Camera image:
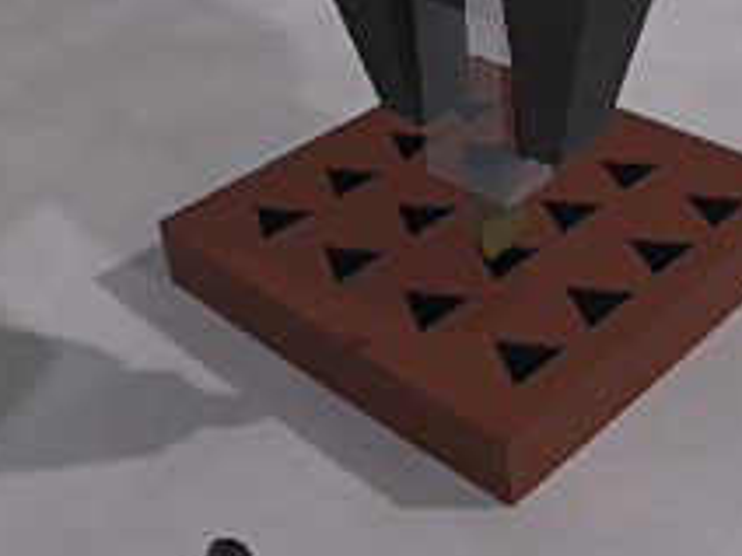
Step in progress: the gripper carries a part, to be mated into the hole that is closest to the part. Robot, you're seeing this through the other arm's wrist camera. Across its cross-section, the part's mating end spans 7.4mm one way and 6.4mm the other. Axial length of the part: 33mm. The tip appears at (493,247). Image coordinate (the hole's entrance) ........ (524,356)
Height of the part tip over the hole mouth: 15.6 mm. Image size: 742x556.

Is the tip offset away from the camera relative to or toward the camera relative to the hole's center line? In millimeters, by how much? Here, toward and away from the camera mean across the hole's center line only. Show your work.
Tip at (493,247), hole at (524,356)
Gap along the axis ≈ 15.6 mm
Pushed straight in, it lands at (499,345)
Its miss has a component of 13.1 px away from the camera
Scale that way ≈ 5.02 px/mm
Offset = 13.1 / 5.02 = 2.6 mm
Answer: Away, 2.6 mm
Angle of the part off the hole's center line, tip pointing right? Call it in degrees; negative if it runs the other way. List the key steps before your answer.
Tip at (493,247)
30 mm back along its center line: (480,24)
If it were straight, that would be at (479,22)
The difference has a component of 1.1 px right
At about 9.17 px/mm, that's 1.1 / 9.17 = 0.1 mm
Its back end leans asin(0.1 / 30) = 0° that way
Answer: 0
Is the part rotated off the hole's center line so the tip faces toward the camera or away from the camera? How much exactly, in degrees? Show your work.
If it were straight, the part would be seen about 55° from end-on
It's seen about 54° from end-on
Its back end leans 55 - 54 = 1° toward the camera, so its tip points away from the camera
Answer: Away, 1°
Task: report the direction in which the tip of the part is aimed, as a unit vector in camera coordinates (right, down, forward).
[0.02, 0.86, 0.50]
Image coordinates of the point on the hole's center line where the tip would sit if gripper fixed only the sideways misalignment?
(519,258)
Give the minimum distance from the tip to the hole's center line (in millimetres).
4.0 mm
